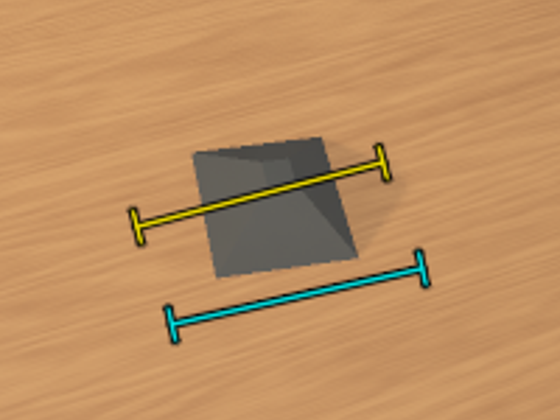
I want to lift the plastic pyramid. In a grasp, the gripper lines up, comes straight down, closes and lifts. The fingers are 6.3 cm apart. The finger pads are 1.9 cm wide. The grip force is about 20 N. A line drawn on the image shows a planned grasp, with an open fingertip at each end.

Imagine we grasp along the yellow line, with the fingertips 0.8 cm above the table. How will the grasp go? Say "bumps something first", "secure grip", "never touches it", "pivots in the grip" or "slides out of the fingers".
slides out of the fingers
